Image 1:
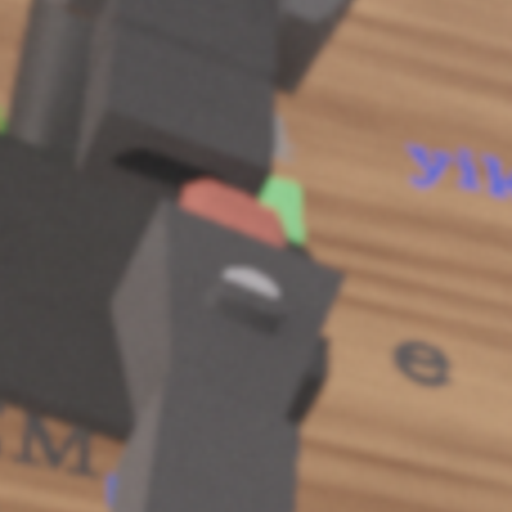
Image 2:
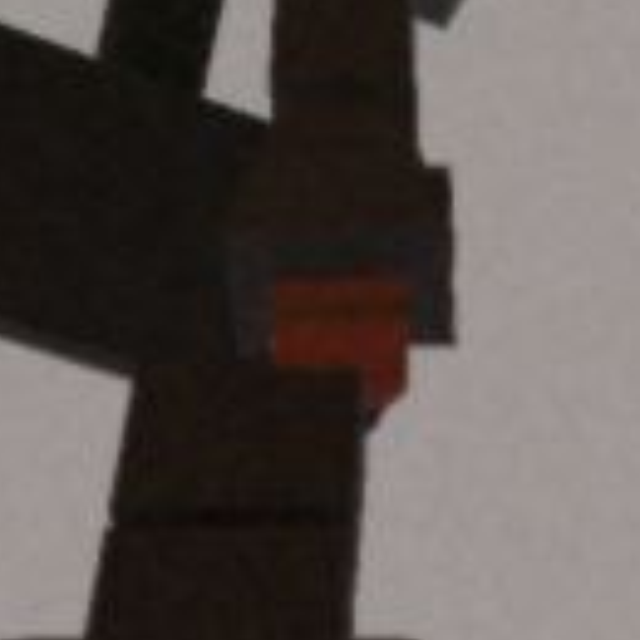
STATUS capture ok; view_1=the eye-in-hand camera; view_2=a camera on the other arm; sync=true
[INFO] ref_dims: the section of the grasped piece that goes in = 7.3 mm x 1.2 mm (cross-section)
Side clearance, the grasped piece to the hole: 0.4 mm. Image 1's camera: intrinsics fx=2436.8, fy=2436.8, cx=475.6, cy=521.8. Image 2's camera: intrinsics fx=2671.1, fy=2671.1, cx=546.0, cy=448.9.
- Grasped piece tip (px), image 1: [239, 201]
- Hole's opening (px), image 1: [175, 173]
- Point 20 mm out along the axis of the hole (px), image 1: [161, 360]
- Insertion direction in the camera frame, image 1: [-0.05, -0.66, 0.75]
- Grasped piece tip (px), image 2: [339, 402]
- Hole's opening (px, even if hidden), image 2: [252, 409]
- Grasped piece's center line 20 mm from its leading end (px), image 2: [343, 182]
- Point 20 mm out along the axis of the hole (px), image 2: [282, 190]
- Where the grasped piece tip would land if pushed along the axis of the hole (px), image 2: [338, 414]
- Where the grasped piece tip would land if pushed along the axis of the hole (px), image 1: [239, 193]

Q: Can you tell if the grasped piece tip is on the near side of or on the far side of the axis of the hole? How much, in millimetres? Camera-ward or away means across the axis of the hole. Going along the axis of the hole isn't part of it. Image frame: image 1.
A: 1.2 mm to the far side

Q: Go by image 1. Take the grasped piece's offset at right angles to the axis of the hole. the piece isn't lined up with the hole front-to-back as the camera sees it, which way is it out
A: back, away from the camera

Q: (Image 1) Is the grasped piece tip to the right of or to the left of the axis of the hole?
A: Right

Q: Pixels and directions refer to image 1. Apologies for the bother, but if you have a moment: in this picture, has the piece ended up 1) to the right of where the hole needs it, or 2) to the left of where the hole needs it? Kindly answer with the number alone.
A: 1

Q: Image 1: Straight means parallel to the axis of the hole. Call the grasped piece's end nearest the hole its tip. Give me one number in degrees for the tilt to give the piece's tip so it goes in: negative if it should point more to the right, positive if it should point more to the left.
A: +3°

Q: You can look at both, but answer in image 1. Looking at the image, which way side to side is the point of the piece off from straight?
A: Right
